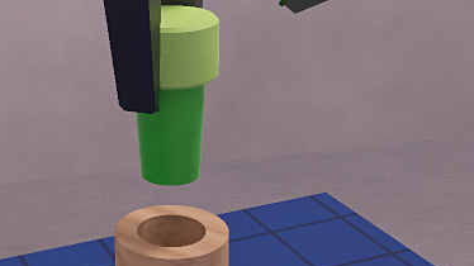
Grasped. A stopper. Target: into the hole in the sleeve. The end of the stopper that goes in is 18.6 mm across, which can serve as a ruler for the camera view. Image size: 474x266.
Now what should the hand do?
It's lined up and straight, so guide it straight in.
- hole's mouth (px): x=171, y=230
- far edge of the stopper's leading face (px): x=170, y=161
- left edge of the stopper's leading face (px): x=141, y=173
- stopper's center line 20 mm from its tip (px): x=169, y=103
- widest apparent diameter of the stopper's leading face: 59 px
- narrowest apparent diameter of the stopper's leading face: 24 px
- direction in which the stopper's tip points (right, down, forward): [0.03, 0.97, 0.23]
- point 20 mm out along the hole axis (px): x=170, y=162
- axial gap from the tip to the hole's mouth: 17 mm
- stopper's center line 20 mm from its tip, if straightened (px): x=169, y=103
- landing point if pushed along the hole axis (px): x=171, y=230
